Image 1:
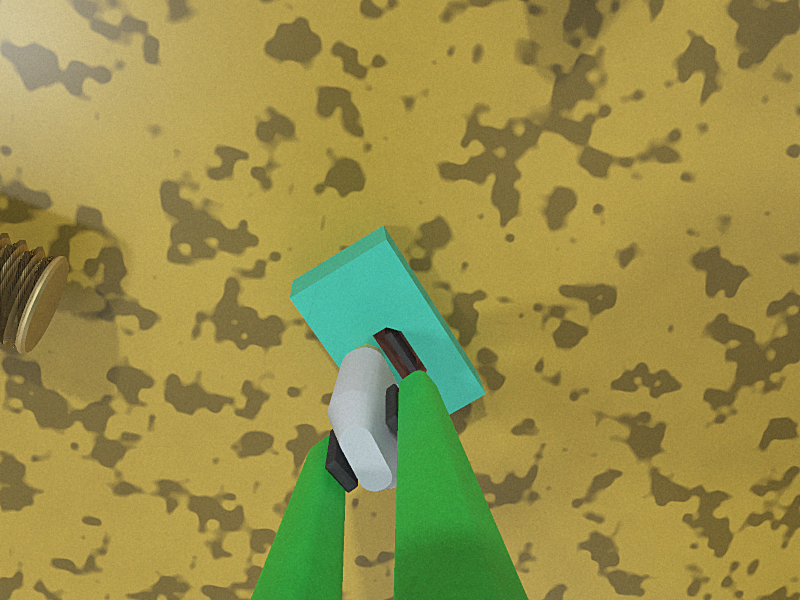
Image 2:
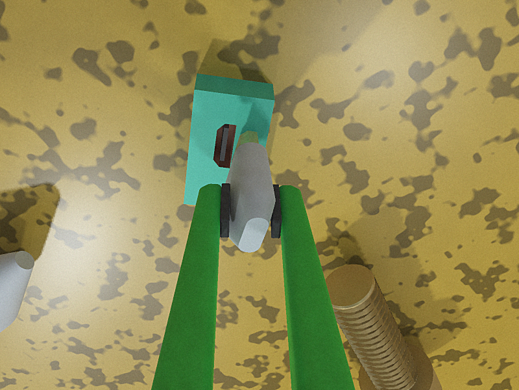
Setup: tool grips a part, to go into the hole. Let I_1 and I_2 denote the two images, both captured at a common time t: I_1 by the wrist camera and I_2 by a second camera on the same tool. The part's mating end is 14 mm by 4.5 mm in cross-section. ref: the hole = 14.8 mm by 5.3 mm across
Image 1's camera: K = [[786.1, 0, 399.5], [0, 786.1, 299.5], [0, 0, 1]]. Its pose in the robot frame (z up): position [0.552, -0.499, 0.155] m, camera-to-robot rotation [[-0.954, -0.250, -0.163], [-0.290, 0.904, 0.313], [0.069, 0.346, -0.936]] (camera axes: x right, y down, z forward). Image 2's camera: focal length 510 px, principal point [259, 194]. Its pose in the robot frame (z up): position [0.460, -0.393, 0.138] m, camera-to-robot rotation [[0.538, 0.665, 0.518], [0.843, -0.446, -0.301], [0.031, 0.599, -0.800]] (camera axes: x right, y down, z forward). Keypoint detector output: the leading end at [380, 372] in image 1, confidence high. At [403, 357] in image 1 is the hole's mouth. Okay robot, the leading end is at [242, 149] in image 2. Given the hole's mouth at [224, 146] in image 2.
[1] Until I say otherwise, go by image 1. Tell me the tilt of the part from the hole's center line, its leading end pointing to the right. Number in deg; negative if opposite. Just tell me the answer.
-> 6
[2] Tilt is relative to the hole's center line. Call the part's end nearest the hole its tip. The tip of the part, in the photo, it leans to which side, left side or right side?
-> right
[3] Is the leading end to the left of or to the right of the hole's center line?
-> Left
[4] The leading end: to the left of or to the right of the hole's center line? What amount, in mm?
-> 5 mm left
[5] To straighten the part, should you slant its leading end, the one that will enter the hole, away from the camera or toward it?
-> toward
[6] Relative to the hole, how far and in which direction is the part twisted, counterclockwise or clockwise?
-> It's twisted 6° clockwise.
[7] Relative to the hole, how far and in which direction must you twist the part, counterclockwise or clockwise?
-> Twist it 6° counterclockwise.
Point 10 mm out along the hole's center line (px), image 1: [406, 379]
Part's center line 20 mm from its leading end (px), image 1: [372, 418]
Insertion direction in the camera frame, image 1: [-0.07, -0.35, 0.94]
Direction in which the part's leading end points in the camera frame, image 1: [0.04, -0.32, 0.95]
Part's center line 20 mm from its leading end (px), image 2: [248, 195]
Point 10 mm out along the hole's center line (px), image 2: [223, 165]
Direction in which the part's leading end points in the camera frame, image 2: [-0.10, -0.67, 0.74]
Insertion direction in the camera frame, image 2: [-0.03, -0.60, 0.80]
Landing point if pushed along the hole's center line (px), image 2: [242, 148]
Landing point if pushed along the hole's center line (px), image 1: [380, 371]
